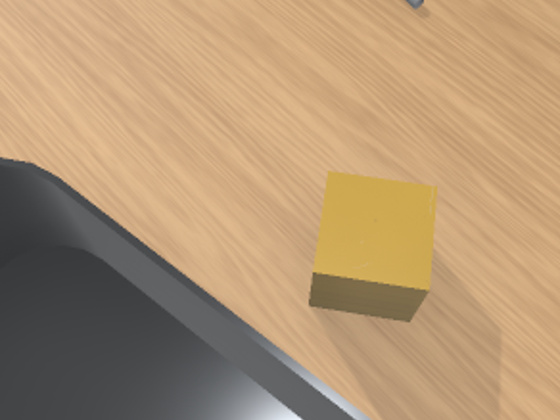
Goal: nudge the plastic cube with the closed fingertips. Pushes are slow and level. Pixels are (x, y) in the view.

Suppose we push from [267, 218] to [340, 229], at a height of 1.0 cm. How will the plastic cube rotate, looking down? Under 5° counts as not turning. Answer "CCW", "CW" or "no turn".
CW
